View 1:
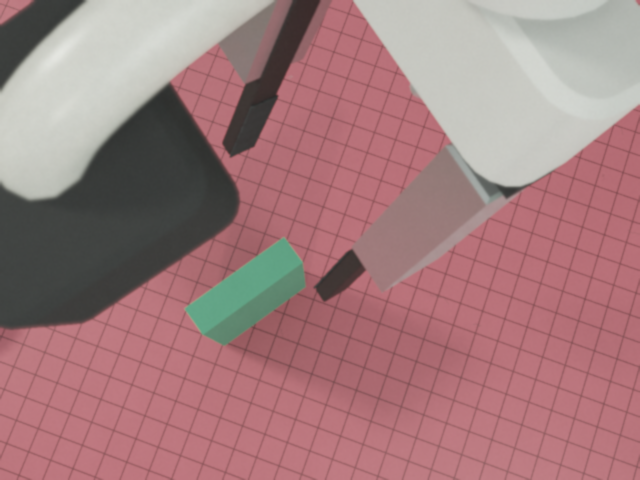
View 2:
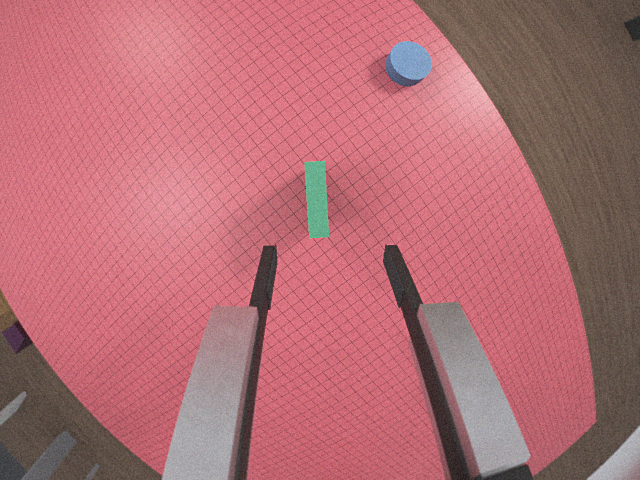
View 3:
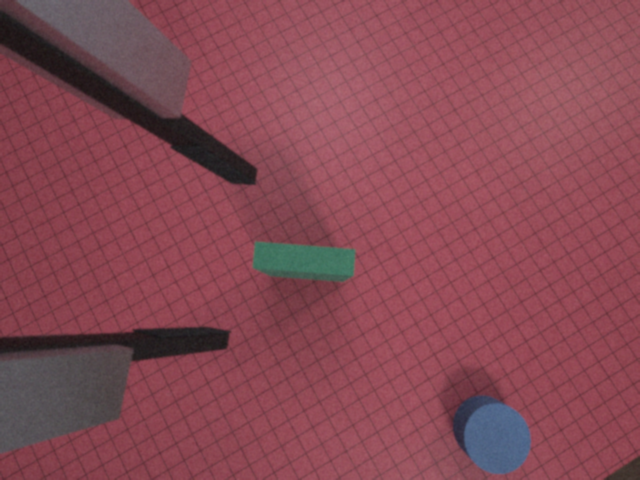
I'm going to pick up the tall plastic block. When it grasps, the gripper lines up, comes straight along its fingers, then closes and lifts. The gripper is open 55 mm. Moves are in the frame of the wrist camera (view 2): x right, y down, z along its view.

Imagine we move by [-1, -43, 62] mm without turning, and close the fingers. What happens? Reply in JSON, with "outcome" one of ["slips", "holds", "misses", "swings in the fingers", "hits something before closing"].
{"outcome": "holds"}

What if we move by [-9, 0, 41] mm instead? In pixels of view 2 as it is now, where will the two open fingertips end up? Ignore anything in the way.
[271, 250] and [356, 250]

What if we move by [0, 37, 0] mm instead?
[278, 322] and [382, 321]

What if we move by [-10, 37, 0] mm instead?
[259, 323] and [363, 323]

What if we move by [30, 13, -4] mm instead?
[336, 279] and [440, 276]

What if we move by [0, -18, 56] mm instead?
[288, 223] and [367, 224]

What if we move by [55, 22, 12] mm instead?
[379, 291] and [466, 287]

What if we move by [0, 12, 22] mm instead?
[282, 271] and [375, 271]

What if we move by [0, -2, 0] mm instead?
[277, 250] and [384, 250]
